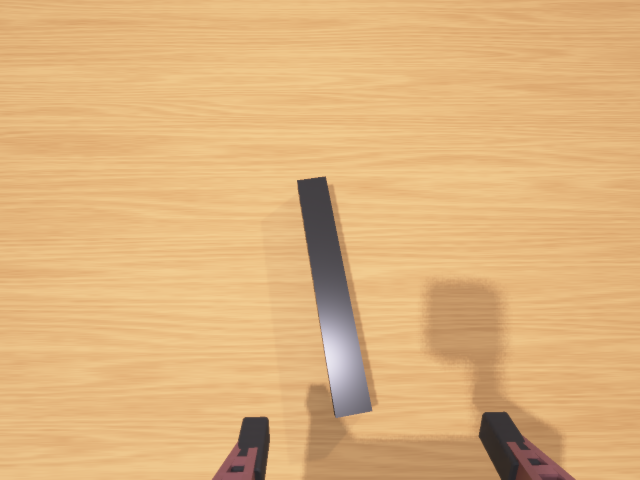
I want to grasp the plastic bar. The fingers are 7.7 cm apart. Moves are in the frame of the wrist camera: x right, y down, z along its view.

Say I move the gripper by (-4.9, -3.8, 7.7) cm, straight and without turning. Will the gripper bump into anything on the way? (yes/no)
yes
